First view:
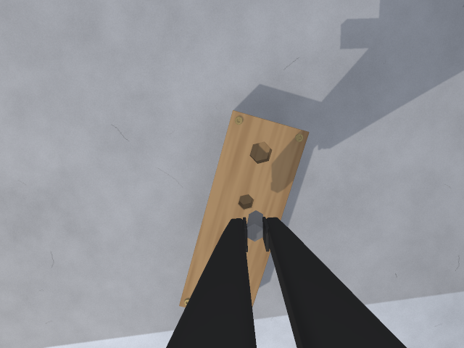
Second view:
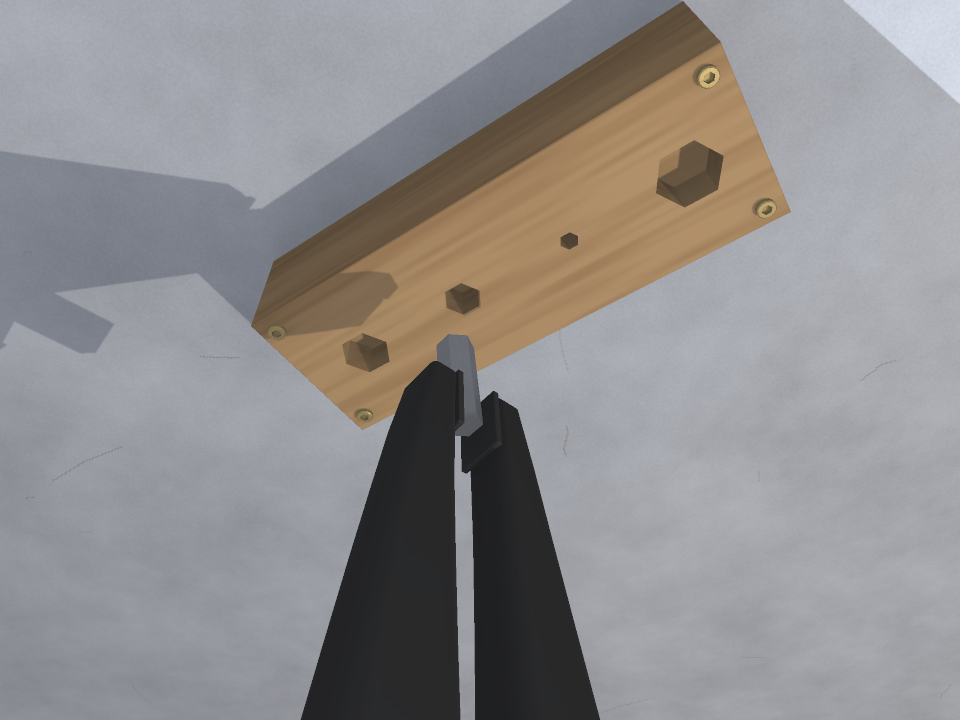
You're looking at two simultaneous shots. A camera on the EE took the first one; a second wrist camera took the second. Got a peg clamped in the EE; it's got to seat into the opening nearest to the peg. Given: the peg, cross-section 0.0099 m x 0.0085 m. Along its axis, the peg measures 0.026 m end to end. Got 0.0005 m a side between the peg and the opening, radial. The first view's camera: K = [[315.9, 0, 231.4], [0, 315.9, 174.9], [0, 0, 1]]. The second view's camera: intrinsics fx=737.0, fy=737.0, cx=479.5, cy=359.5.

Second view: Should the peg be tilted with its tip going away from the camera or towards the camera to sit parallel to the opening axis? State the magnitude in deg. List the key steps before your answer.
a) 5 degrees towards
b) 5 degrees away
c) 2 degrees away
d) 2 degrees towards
Tip at (455, 346)
10 mm back along its center line: (457, 374)
If it were straight, that would be at (455, 372)
The difference has a component of 2.8 px away from the camera
At about 3.07 px/mm, that's 2.8 / 3.07 = 0.9 mm
Its rear end leans asin(0.9 / 10) = 5° that way, so its tip points towards the camera
Final answer: b

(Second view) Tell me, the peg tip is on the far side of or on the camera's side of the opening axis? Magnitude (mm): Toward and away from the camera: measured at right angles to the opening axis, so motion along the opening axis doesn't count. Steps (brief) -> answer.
The second view: tip at (455, 346), opening at (462, 300)
The first view: tip at (256, 218), opening at (246, 202)
Let g be the gap along the axis, d the offset away from the second view's camera, and s the offset to the right in the second view
s ≈ -2.1 mm
In the second view it looks 12.0 mm out along the axis: 0.57 g + 0.82 d + 0.01 s = 12.0
In the first view it looks 10.5 mm out along the axis: 0.28 g - 0.82 d + 0.5 s = 10.5
Solving: g = 27.7 mm, d = -4.6 mm
Final answer: 4.6 mm to the camera's side

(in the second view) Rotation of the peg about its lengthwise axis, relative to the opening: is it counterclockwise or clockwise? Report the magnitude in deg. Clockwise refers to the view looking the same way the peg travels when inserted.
17 degrees counterclockwise

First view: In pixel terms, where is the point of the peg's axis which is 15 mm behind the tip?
(255, 225)

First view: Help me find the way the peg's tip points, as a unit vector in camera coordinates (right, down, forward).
[0.11, -0.16, 0.98]

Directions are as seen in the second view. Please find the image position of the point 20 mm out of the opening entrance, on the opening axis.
(463, 342)

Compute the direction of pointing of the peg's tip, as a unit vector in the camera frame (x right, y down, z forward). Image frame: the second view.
[-0.09, -0.70, 0.71]

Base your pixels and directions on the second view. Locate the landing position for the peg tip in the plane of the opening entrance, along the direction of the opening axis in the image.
(454, 286)

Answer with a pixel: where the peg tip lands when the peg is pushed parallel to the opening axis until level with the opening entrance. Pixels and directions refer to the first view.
(252, 205)
